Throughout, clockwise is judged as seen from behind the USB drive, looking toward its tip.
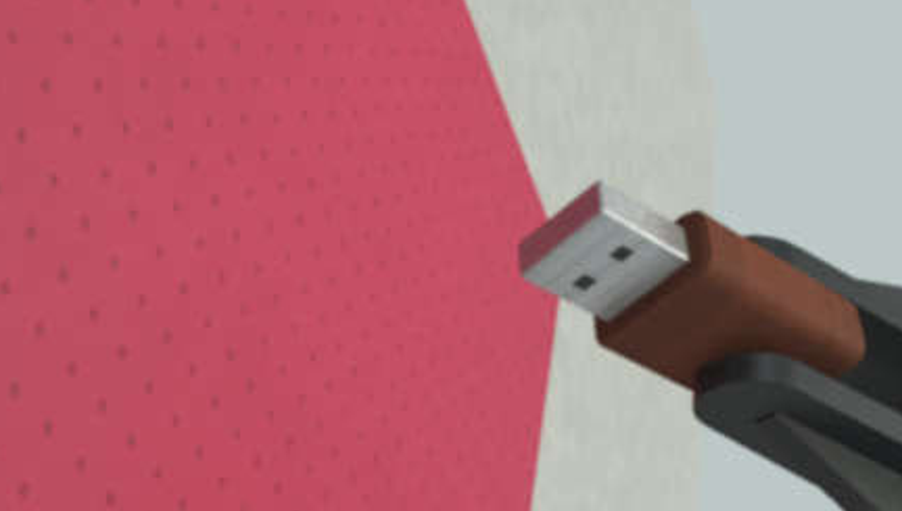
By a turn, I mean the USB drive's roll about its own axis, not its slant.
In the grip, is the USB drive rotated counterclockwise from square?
no
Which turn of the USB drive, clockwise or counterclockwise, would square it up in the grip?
counterclockwise
